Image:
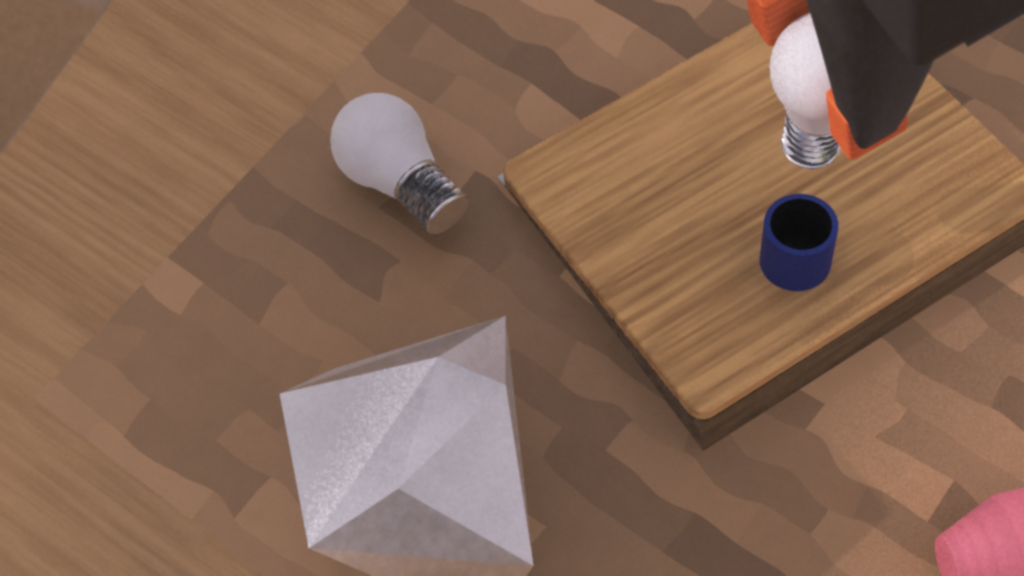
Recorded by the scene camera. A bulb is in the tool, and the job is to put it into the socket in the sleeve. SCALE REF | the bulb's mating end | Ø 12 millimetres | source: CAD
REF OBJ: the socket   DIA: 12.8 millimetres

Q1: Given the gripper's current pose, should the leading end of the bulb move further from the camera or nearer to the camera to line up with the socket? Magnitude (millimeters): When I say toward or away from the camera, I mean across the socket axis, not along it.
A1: Nearer, 9.4 mm

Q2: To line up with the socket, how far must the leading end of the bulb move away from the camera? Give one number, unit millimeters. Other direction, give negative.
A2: -9.4

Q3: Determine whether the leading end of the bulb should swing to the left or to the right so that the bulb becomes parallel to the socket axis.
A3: Right

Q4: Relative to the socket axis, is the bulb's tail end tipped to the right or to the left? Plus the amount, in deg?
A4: Right, 2°

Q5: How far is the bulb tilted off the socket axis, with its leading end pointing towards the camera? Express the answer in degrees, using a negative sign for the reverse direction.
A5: +1

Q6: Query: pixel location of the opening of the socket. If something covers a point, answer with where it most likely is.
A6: (801, 224)

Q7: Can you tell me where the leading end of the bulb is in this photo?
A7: (809, 146)

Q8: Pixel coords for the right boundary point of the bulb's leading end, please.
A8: (838, 151)

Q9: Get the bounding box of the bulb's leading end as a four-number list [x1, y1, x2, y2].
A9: [781, 124, 838, 169]

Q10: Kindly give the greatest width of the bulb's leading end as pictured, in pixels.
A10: 57 px

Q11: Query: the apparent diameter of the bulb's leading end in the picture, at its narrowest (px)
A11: 45 px

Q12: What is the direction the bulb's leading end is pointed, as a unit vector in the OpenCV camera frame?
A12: [0.04, 0.52, 0.85]

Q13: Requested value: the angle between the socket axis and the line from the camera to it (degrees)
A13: 34°

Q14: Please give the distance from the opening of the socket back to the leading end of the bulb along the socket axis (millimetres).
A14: 14.2 mm

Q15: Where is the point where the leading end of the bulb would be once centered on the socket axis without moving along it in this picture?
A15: (807, 185)

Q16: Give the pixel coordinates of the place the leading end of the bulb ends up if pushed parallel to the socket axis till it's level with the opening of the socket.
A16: (803, 186)
